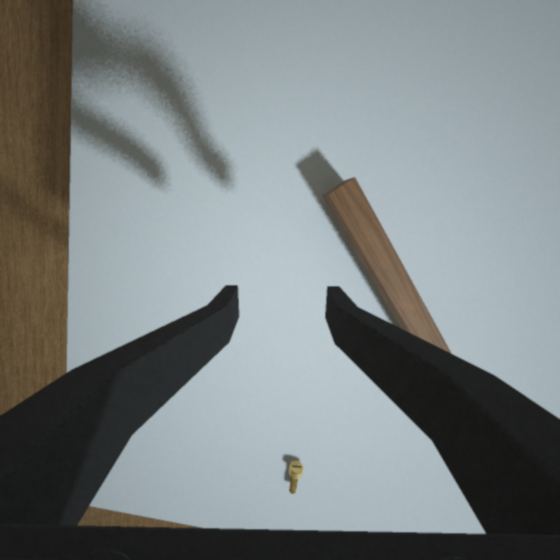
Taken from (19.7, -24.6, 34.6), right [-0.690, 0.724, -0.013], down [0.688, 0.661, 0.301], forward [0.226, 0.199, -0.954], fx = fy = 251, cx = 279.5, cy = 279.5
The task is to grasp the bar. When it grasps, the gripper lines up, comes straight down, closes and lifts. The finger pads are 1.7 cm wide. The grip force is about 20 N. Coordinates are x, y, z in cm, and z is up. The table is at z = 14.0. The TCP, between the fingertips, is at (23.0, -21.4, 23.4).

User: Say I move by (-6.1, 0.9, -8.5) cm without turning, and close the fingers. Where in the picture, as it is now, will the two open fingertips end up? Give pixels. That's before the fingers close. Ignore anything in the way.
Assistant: (319, 211) and (375, 212)

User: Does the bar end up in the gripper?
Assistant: Yes.

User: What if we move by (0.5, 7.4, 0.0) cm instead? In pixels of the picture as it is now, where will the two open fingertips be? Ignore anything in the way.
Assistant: (335, 394) and (413, 395)

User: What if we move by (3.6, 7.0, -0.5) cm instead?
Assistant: (289, 415) and (361, 416)

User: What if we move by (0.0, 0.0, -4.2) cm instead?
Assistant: (249, 276) and (315, 277)

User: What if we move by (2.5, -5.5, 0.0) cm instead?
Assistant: (113, 261) and (203, 262)

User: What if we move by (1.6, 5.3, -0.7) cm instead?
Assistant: (292, 375) and (366, 376)

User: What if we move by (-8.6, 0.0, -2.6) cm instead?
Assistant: (358, 168) and (441, 168)

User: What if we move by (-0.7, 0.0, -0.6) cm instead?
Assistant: (250, 287) and (333, 288)
